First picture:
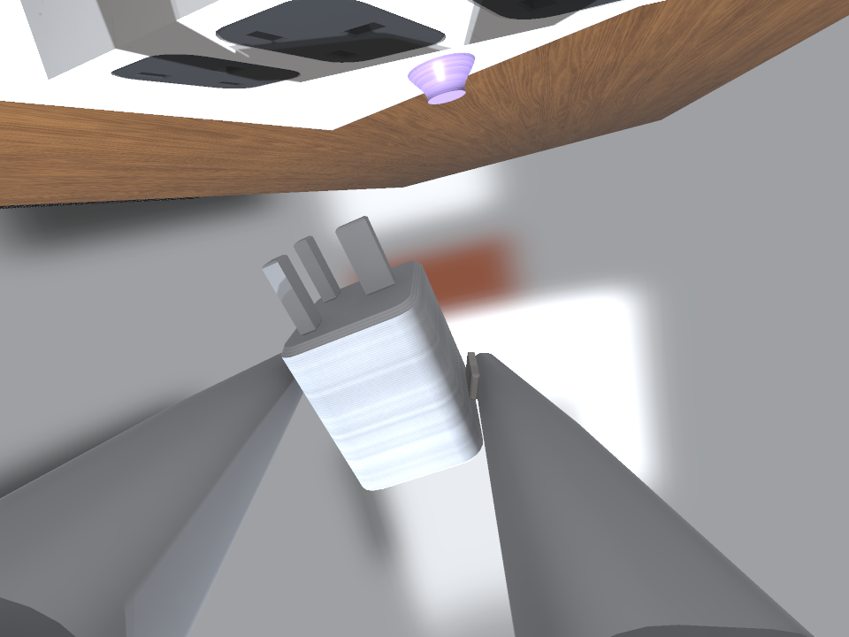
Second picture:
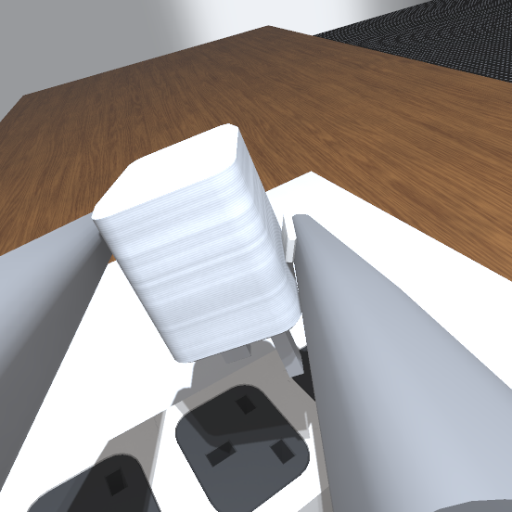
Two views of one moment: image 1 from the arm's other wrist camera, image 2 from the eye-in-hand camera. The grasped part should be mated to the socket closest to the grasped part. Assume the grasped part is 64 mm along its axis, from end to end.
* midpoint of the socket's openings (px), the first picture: (338, 38)
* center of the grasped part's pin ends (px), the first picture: (323, 234)
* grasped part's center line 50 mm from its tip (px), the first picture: (405, 394)
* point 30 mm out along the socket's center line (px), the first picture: (355, 187)
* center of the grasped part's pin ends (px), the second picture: (262, 348)
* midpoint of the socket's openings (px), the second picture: (240, 440)
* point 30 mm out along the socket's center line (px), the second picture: (234, 372)
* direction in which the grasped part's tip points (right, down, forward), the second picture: [0.38, 0.87, 0.32]
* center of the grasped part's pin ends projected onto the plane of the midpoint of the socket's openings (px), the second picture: (266, 443)
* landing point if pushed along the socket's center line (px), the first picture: (294, 39)
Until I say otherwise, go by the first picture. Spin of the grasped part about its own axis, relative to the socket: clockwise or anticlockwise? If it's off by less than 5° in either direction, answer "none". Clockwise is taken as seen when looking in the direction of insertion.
clockwise
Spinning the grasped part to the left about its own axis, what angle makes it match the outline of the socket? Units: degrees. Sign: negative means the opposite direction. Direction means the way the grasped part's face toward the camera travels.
33
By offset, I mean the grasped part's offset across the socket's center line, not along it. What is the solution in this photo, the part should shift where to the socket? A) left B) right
B
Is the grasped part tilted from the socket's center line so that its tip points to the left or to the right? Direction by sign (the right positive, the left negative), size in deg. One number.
-19
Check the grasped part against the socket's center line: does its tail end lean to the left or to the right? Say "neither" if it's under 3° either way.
right
